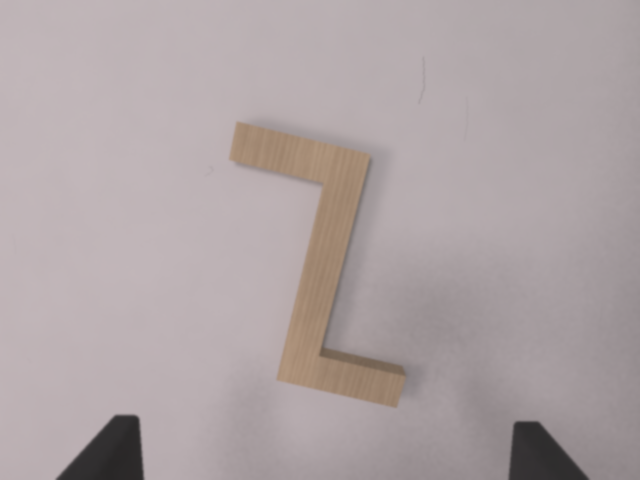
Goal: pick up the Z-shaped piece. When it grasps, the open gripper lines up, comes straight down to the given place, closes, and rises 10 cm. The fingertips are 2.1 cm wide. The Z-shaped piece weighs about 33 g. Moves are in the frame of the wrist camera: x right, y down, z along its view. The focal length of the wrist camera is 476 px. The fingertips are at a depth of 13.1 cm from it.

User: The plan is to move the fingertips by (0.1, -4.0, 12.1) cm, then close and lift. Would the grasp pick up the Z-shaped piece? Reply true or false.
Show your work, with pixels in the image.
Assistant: Open fingertips: (228, 274) and (420, 276)
Their height above the table: 0.8 cm
Way in: clear.
The fingers overlap it by 0.5 cm from their tips.
Width at the pads: 2.3 cm
Once gripped, the pads press on it head-on.
Weight: about 33 g
Center of mass: (321, 269), 0.3 cm horizontally from the middle of where it's gripped
The pads can hold that.
Answer: true
